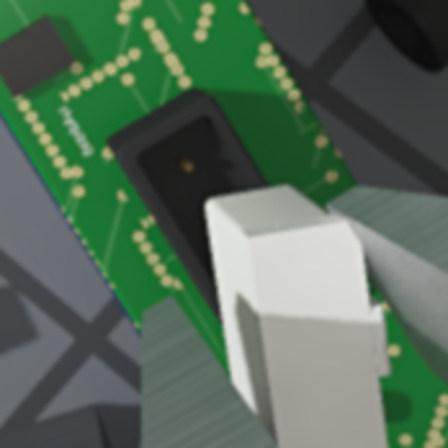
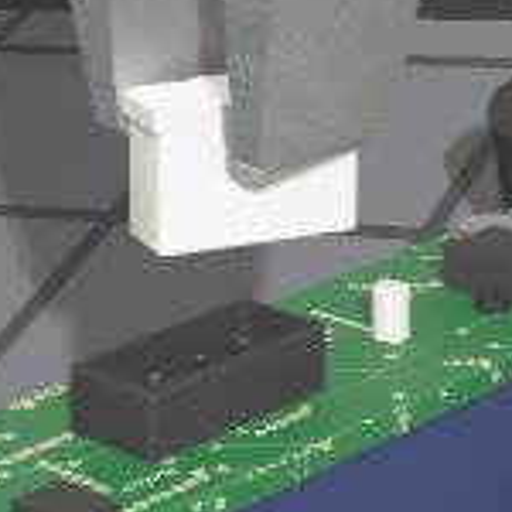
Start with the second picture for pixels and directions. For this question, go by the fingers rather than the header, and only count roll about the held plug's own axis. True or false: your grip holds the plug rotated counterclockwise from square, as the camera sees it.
False
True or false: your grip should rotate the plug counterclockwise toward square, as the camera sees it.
True
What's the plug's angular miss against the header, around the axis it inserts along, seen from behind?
21 degrees clockwise
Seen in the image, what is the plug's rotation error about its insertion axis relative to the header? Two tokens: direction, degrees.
clockwise 21
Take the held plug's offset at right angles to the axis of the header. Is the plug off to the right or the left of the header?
It's off to the right.
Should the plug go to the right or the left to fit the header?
It should go to the left.
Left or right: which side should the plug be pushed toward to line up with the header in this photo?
left
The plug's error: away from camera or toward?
Away from the camera.
